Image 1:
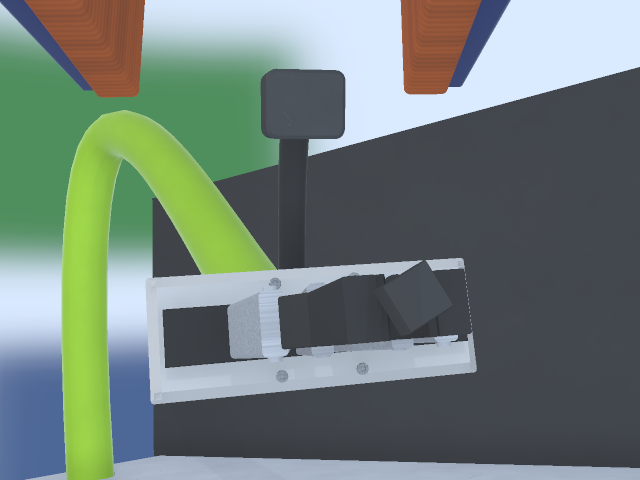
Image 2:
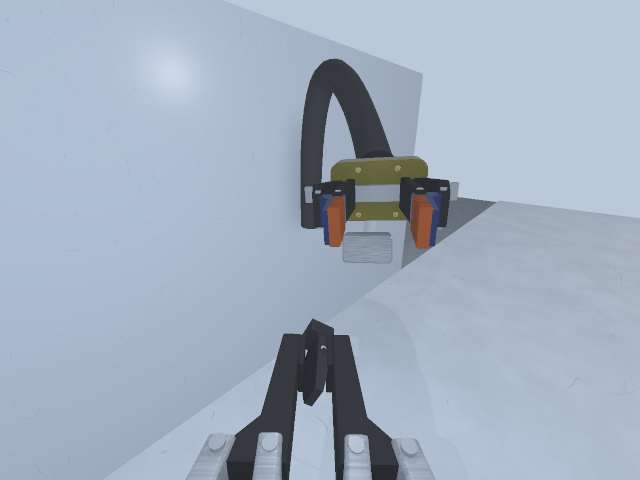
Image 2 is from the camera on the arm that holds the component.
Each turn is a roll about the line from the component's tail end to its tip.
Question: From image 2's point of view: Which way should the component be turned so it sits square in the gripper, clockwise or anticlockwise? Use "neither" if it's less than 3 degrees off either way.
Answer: anticlockwise
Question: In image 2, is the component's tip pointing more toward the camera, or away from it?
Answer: away
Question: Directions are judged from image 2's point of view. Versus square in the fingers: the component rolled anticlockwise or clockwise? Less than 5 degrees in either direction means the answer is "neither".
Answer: clockwise
